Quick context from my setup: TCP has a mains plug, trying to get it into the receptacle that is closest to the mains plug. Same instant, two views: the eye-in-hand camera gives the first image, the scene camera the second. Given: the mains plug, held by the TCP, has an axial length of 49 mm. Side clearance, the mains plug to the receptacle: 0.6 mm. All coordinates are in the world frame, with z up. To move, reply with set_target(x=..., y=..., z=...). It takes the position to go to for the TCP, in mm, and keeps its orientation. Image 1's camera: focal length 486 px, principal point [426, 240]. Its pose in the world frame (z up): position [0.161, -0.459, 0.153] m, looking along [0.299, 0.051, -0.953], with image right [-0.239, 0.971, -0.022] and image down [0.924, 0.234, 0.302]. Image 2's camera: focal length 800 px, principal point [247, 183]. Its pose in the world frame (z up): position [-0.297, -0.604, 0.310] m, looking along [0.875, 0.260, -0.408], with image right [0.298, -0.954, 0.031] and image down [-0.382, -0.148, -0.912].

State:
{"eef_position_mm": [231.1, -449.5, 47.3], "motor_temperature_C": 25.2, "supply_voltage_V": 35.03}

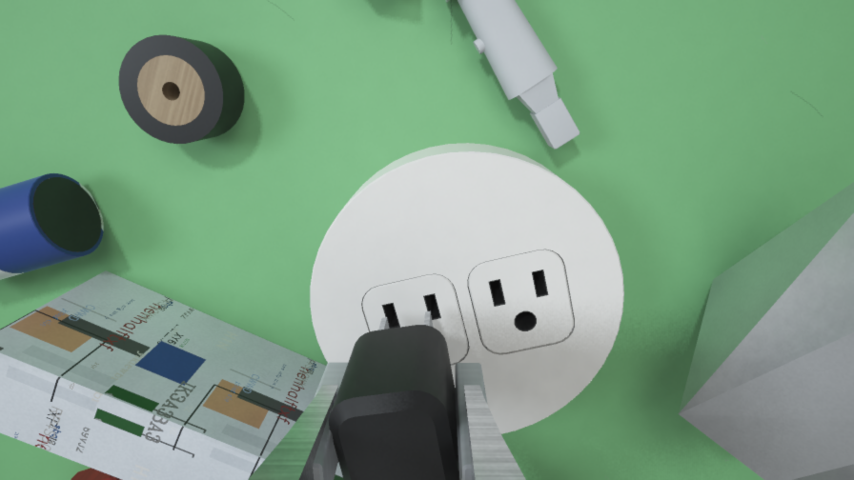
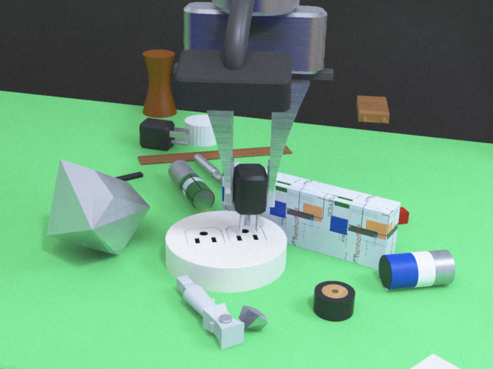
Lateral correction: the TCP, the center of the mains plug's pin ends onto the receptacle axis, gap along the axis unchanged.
set_target(x=229.3, y=-448.7, z=47.3)
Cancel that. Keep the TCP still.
set_target(x=231.1, y=-449.5, z=47.3)
